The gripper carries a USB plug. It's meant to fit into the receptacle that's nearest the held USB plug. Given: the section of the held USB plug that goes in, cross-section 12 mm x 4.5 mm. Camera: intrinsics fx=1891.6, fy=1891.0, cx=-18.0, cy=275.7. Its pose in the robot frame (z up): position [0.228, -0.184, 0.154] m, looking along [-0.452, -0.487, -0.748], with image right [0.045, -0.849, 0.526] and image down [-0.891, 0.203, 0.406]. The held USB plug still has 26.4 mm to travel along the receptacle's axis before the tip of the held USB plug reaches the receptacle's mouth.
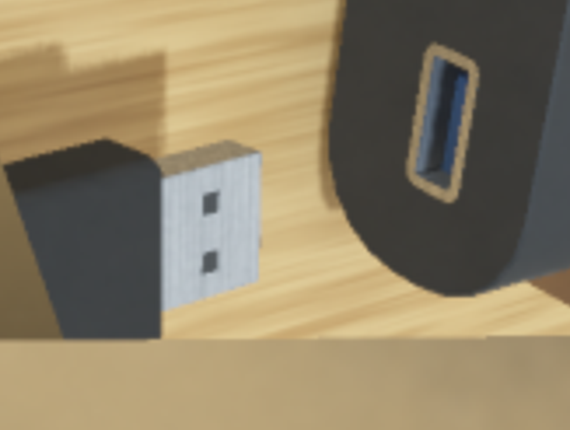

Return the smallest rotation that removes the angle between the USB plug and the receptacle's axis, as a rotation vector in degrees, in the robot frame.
[-2, 0, -2]
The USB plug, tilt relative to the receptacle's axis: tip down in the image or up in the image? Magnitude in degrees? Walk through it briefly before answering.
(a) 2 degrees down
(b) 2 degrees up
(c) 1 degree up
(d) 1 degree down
Tip at (244, 210)
20 mm back along its center line: (56, 265)
If it were straight, that would be at (52, 256)
The difference has a component of 9.8 px down in the image
At about 12.33 px/mm, that's 9.8 / 12.33 = 0.8 mm
Its back end leans asin(0.8 / 20) = 2° that way, so its tip points up in the image
Final answer: b
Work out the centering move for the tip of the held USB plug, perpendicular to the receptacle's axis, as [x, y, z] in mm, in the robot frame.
[2.0, 0.0, -3.7]
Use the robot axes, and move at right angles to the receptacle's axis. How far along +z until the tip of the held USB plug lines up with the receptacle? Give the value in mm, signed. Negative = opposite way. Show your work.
Move down in the image ≈ -3.6 mm, along [-0.86, 0.00, 0.50]
Move farther from the camera ≈ 2.2 mm, along [-0.50, 0.00, -0.86]
z: -3.6 × 0.5 + 2.2 × -0.86 = -3.7 mm
Final answer: -3.7
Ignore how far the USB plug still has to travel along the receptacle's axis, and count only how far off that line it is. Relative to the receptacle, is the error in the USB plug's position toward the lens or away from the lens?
Toward the lens
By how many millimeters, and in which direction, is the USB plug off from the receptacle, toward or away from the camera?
2.2 mm toward the camera
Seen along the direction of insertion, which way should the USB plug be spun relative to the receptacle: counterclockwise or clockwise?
It should be spun clockwise.
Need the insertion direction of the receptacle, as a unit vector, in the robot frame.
[0.00, -1.00, 0.00]
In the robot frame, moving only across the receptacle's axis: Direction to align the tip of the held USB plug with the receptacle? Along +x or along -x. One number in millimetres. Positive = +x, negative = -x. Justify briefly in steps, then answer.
Move down in the image ≈ -3.6 mm, along [-0.86, 0.00, 0.50]
Move farther from the camera ≈ 2.2 mm, along [-0.50, 0.00, -0.86]
x: -3.6 × -0.86 + 2.2 × -0.5 = 2.0 mm
Final answer: 2.0
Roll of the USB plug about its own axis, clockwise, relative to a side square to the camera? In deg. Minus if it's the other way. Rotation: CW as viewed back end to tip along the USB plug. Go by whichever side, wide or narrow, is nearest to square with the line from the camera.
27
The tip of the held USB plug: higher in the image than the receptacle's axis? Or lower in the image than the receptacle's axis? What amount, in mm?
lower, 3.6 mm
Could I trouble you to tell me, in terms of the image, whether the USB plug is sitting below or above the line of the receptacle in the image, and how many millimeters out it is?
Below, 3.6 mm
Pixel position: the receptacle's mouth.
(441, 123)
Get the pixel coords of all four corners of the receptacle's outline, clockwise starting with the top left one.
(434, 54), (470, 70), (449, 192), (414, 174)
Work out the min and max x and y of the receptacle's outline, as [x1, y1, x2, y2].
[414, 54, 470, 192]
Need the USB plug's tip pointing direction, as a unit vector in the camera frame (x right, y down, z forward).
[0.83, -0.24, 0.50]
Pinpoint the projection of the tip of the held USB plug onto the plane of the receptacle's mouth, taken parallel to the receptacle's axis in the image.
(466, 157)
